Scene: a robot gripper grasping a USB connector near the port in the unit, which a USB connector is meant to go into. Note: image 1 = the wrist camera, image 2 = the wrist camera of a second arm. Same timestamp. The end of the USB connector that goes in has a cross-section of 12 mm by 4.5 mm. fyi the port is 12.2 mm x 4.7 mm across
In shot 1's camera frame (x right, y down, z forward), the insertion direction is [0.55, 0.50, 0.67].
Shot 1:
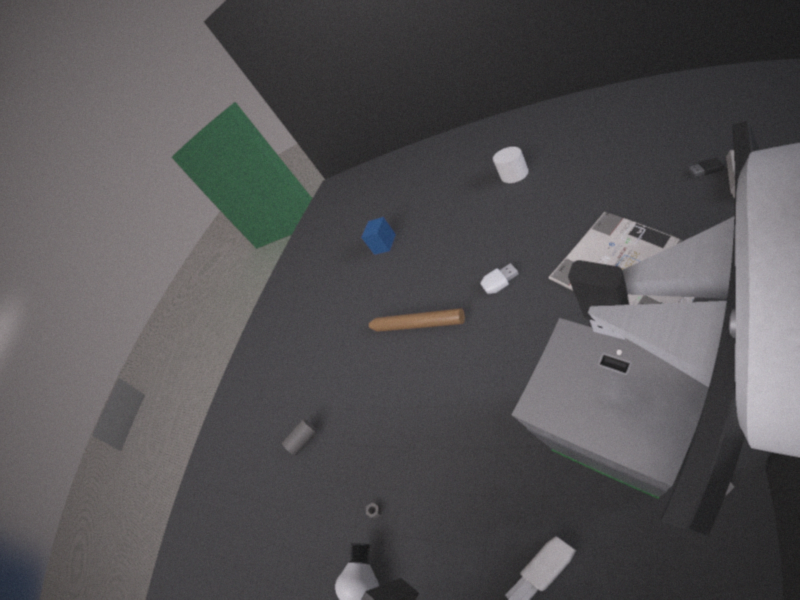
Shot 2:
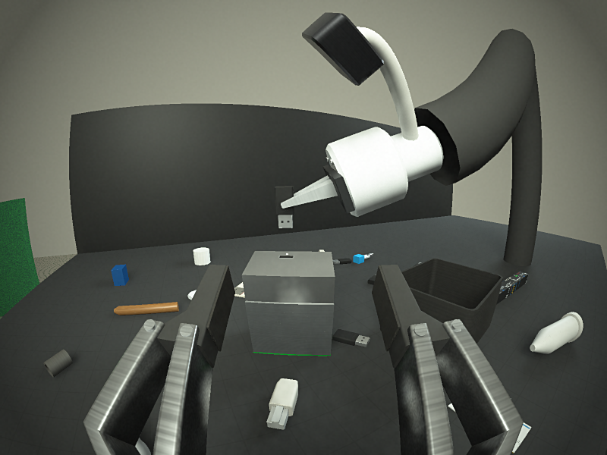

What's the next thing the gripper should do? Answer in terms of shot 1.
Turn the USB connector 2° clockwise, as seen from its rear end. Move the USB connector 0.0013 m to the left and 0.0016 m nearer to the camera. Then guide it straight in.
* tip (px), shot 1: (611, 330)
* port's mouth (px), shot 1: (614, 363)
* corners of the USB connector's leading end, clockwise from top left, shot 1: (597, 320), (629, 328), (625, 340), (593, 331)
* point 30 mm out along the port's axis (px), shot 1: (607, 331)
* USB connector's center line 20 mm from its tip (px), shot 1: (603, 301)
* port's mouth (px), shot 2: (286, 256)
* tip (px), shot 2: (285, 227)
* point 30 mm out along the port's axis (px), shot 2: (285, 224)
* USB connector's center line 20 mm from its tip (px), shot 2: (284, 204)
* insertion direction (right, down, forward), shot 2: [0.01, 0.95, 0.31]
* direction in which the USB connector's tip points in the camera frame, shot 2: [0.03, 0.94, 0.33]
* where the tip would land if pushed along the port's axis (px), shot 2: (286, 255)
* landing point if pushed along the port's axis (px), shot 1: (617, 359)
